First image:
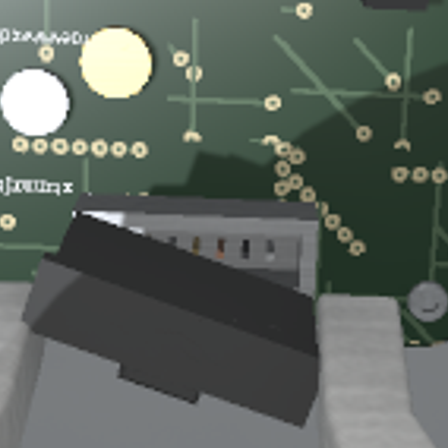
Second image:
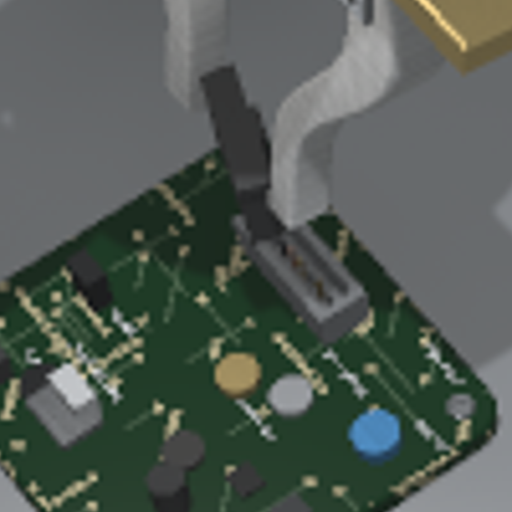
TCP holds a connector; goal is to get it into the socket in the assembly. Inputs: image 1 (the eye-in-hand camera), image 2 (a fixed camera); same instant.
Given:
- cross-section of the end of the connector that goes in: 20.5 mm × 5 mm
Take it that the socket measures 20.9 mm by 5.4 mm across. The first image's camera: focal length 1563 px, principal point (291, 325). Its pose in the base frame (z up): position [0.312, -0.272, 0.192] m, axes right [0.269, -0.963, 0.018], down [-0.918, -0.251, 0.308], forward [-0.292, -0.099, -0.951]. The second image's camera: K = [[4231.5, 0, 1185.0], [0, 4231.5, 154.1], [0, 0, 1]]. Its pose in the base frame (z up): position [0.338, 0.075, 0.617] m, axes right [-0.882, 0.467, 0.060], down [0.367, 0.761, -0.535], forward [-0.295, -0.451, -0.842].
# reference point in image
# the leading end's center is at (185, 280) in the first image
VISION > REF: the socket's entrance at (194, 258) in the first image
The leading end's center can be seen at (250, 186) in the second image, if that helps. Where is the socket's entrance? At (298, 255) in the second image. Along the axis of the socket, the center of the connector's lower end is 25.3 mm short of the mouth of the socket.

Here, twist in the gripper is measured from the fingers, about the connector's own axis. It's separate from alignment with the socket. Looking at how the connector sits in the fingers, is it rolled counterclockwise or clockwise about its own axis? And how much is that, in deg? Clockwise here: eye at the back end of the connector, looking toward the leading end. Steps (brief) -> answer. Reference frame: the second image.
Across its leading end, its midline runs from (233, 191) to (266, 181)
Square in the fingers, that would run from (236, 195) to (264, 178)
So it's rolled about 19° clockwise
Answer: clockwise, 19°
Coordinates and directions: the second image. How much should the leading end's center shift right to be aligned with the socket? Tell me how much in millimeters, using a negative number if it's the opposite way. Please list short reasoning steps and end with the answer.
Leading end at (250, 186), socket at (298, 255)
Gap along the axis ≈ 25.3 mm
Pushed straight in, it lands at (270, 272)
Its miss has a component of 31.2 px left
Scale that way ≈ 6.55 px/mm
Offset = 31.2 / 6.55 = 4.8 mm
Answer: 4.8
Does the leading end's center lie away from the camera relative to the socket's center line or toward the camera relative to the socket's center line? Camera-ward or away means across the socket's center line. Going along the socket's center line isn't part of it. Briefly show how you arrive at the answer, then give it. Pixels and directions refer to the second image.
The second image: leading end at (250, 186), socket at (298, 255)
The first image: leading end at (185, 280), socket at (194, 258)
Let g be the gap along the axis, d the offset away from the second image's camera, and s the offset to the right in the second image
s ≈ -4.8 mm
In the second image it looks 11.7 mm out along the axis: 0.53 g + 0.85 d + 0.01 s = 11.7
In the first image it looks -0.4 mm across the axis (right is positive): 0.96 d - 0.29 s = -0.4
Solving: g = 25.2 mm, d = -1.9 mm
Answer: toward
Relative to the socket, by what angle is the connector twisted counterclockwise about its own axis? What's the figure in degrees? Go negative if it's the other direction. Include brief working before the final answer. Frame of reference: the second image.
Across its leading end, its midline runs from (233, 191) to (266, 181)
Matched to the socket, that would run from (236, 195) to (264, 178)
So it's rolled about 19° clockwise
Answer: -19
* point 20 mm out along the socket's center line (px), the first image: (184, 319)
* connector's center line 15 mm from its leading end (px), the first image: (176, 337)
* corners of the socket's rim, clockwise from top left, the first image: (88, 227), (301, 235), (298, 288), (88, 280)
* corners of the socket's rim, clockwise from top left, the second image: (246, 220), (275, 202), (351, 291), (322, 310)
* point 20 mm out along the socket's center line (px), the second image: (283, 188)
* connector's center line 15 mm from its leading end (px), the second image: (237, 133)
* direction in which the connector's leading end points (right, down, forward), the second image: [-0.06, 0.54, 0.84]
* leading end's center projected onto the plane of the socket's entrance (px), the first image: (197, 207)
